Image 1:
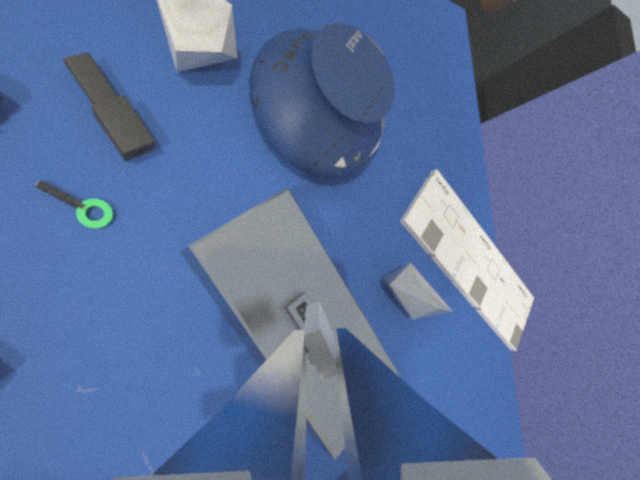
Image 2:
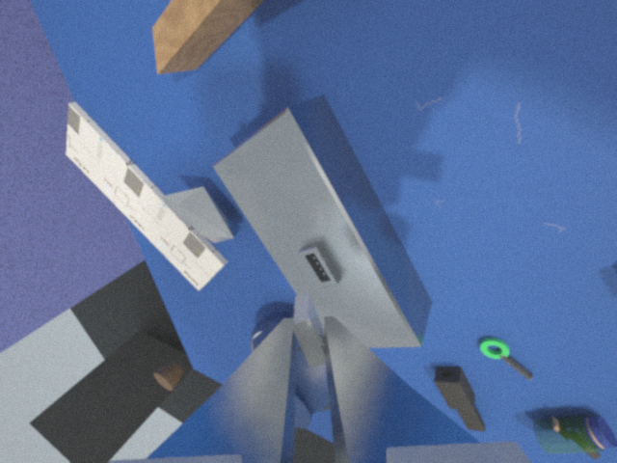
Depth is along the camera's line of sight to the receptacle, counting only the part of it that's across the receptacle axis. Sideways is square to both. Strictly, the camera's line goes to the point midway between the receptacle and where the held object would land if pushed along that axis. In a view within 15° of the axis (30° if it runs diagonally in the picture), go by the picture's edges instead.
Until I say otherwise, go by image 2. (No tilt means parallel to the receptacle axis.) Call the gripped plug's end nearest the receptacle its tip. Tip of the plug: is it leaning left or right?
Left.
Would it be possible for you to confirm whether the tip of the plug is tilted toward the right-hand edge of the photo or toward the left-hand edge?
It is tilted toward the left-hand edge.
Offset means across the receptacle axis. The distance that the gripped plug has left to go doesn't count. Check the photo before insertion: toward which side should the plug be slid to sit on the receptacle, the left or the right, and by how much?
The left, 7.1 mm
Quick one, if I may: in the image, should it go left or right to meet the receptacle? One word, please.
left
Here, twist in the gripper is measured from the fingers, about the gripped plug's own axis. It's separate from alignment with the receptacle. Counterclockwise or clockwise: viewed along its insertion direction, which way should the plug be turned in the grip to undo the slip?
It should be turned clockwise in the grip.
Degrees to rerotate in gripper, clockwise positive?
+19.4°
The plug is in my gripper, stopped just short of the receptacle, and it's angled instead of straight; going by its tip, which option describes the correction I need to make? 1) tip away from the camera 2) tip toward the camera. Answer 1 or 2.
2
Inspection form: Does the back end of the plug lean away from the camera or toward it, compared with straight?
The back end leans 31.6° toward the camera.
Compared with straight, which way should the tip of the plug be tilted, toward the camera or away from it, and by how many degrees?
Toward the camera, 31.6°
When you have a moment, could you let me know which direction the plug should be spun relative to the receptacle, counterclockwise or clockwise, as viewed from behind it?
Counterclockwise
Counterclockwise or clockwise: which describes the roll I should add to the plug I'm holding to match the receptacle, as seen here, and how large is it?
Counterclockwise, 8.2°.
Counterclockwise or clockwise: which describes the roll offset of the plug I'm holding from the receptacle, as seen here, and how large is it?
Clockwise, 8.2°.
